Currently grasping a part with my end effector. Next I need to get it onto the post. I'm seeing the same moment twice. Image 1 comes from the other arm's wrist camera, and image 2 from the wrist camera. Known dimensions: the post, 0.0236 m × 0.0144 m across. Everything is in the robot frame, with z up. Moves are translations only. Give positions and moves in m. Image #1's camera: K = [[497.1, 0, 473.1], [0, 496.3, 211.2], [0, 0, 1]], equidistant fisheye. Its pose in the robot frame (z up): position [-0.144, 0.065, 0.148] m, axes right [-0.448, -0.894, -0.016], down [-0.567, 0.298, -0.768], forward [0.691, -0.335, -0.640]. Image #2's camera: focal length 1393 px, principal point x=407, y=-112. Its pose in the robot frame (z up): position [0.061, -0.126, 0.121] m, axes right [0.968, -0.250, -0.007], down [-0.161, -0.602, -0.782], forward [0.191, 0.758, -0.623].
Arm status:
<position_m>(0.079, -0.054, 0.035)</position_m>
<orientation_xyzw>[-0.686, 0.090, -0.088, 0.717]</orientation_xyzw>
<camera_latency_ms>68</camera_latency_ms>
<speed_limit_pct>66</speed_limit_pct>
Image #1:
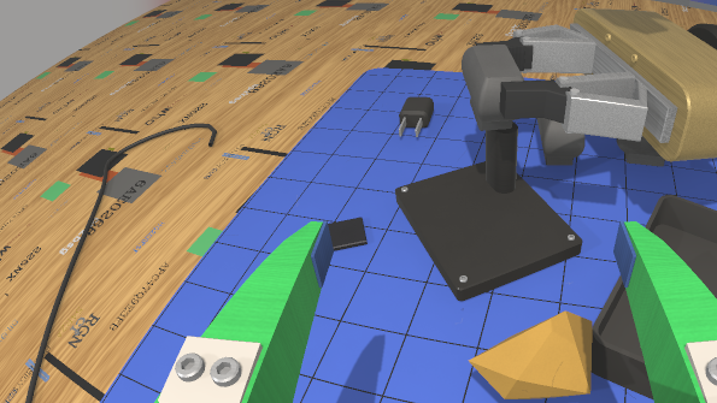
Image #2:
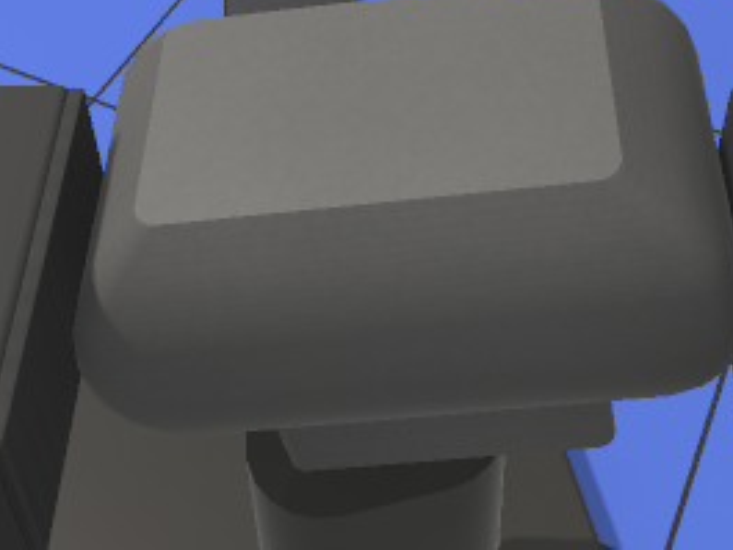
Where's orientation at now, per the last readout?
[-0.686, 0.090, -0.088, 0.717]
